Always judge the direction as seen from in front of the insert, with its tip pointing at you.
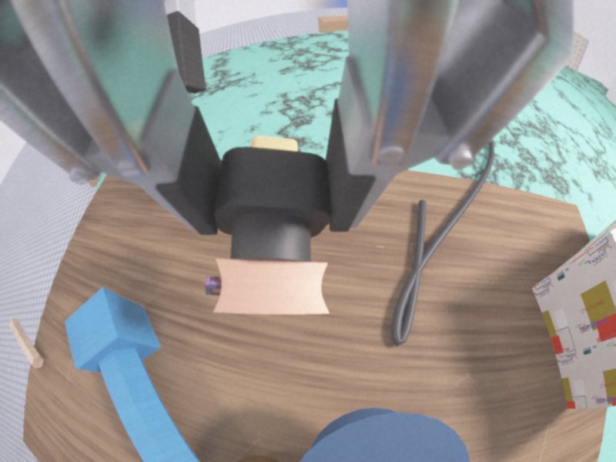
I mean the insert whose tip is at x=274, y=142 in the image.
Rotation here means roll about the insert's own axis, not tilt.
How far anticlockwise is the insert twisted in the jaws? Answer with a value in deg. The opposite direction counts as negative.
12
